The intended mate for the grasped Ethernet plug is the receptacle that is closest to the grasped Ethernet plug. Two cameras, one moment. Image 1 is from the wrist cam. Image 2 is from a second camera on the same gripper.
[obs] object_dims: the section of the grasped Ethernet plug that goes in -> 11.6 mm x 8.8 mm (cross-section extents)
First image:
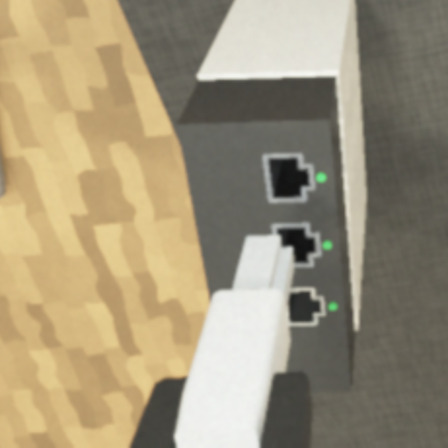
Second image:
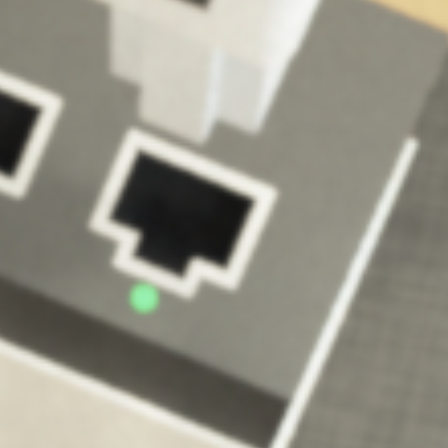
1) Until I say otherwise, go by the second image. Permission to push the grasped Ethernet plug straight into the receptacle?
Yes. It's lined up and straight, so slide it straight in.
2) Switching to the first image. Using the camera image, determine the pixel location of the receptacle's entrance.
x=285, y=178
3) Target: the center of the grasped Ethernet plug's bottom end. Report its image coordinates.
x=266, y=256
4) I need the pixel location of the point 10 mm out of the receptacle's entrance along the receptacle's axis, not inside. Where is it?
x=278, y=207
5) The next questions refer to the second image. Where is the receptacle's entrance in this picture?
x=182, y=209
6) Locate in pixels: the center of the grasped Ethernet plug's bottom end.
x=201, y=62
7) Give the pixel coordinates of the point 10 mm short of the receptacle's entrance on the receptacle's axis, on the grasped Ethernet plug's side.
x=187, y=158
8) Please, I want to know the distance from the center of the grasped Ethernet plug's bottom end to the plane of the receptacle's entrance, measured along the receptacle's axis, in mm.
25
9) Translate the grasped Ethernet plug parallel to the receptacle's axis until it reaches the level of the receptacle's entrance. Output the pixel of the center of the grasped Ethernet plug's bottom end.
x=185, y=209
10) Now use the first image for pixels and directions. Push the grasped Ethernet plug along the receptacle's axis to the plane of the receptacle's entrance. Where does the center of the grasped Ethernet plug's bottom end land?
x=284, y=177
